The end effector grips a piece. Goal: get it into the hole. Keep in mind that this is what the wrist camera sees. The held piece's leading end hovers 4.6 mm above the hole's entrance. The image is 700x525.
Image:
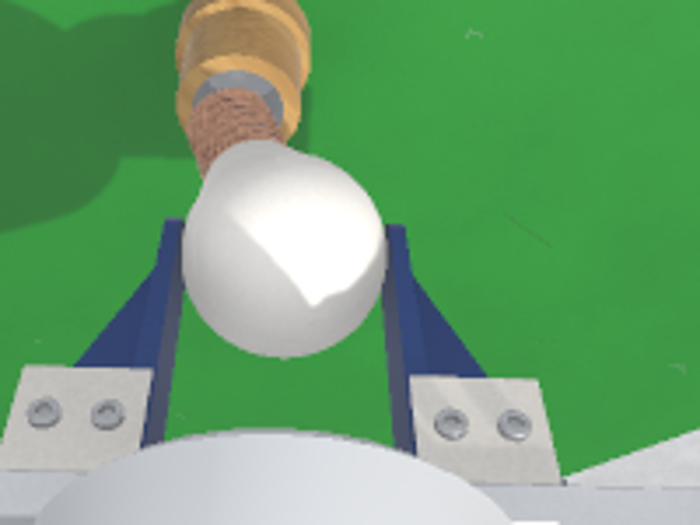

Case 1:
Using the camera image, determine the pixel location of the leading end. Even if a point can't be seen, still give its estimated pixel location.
(228, 122)

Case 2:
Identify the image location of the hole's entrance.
(238, 109)

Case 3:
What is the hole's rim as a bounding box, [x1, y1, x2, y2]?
[192, 70, 283, 146]

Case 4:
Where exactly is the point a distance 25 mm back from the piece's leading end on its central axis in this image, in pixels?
(263, 206)

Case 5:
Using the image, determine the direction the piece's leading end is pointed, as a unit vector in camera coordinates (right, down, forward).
[-0.29, -0.69, 0.67]

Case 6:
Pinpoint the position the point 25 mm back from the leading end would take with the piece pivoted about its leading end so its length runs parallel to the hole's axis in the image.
(218, 207)

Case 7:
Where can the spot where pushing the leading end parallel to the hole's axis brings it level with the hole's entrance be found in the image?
(229, 109)

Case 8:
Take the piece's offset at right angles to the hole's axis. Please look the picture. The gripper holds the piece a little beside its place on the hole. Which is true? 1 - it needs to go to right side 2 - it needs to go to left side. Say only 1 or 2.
1
